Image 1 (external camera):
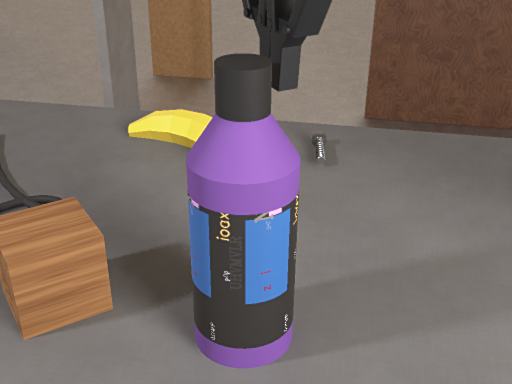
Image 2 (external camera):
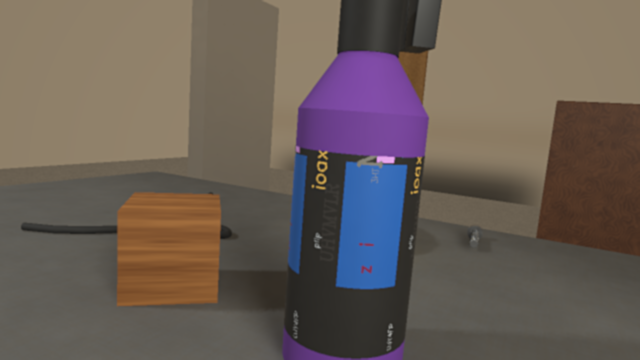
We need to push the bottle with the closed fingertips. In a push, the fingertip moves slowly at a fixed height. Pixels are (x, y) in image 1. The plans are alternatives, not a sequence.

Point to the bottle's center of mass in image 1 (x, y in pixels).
(243, 236)

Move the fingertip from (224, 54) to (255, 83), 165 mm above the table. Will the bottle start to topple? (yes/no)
yes

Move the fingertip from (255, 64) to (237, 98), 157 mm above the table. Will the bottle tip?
Yes.
